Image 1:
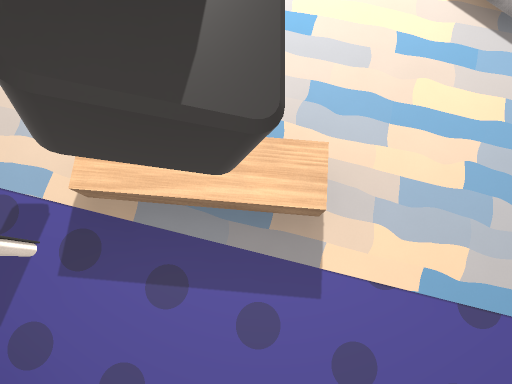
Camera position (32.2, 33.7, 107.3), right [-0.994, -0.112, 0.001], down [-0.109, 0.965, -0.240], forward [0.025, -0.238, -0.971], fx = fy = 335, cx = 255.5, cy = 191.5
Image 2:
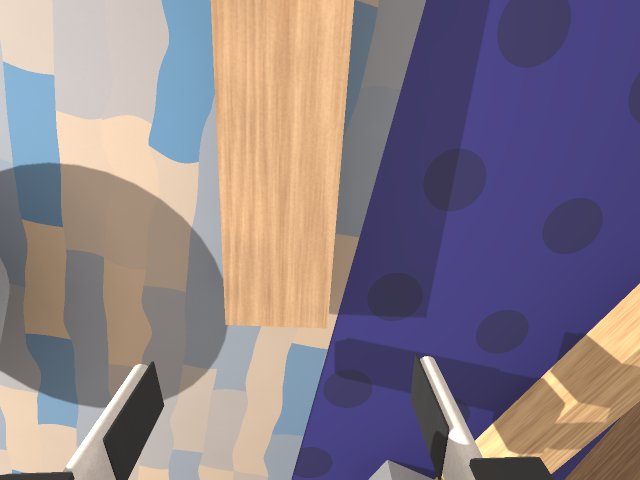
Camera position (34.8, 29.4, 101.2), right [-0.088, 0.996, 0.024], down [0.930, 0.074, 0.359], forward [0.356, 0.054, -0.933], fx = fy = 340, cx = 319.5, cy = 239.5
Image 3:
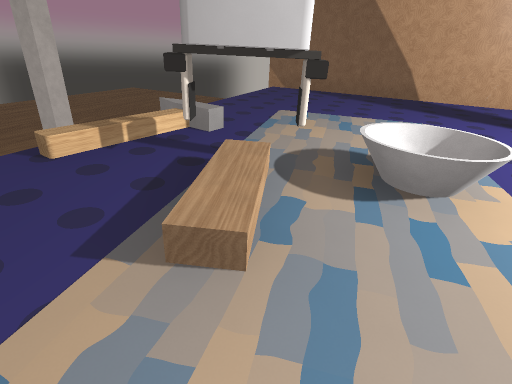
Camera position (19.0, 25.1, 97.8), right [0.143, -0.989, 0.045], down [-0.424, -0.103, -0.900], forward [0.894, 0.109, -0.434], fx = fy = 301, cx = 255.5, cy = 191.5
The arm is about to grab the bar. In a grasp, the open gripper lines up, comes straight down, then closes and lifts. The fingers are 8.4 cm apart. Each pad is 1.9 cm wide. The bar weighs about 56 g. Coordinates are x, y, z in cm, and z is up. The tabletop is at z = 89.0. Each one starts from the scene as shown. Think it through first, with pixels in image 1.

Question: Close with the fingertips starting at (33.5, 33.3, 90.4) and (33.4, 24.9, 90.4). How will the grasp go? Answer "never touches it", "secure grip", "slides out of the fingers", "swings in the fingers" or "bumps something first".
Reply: Open fingertips: (229, 262) and (251, 109)
Their height above the table: 1.4 cm
Way in: clear.
The fingers overlap it by 0.6 cm from their tips.
Width at the pads: 3.6 cm
Once gripped, the pads press on it head-on.
Weight: about 56 g
Center of mass: (203, 170), 2.2 cm horizontally from the middle of where it's gripped
The pads can hold that.
Answer: secure grip

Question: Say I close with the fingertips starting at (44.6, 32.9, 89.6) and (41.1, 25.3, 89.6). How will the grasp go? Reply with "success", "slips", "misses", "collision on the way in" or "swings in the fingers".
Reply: Open fingertips: (23, 232) and (119, 108)
Their height above the table: 0.6 cm
Way in: clear.
The fingers overlap it by 1.4 cm from their tips.
They meet a corner or a slope.
That's too steep for friction to hold.
Answer: slips
